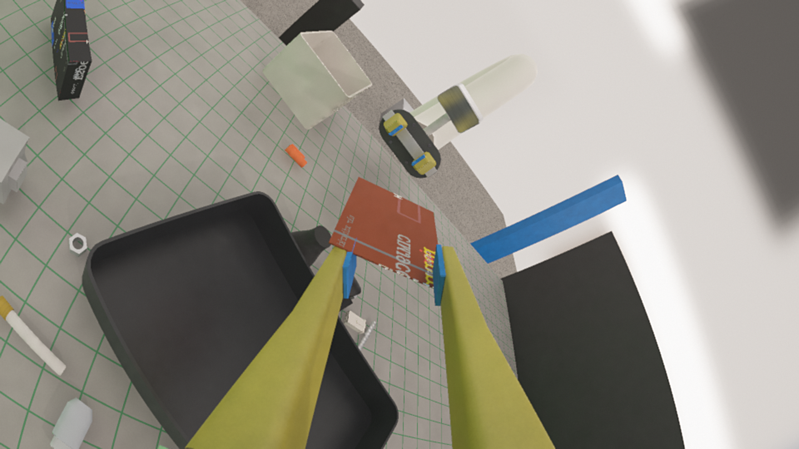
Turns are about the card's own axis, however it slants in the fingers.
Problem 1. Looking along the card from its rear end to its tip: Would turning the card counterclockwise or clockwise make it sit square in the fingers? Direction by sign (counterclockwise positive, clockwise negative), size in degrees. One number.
+22
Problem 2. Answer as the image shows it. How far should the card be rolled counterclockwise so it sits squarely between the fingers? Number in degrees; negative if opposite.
+22
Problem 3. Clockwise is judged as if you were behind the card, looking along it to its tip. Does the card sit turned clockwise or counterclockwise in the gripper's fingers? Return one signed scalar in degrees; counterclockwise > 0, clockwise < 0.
-22
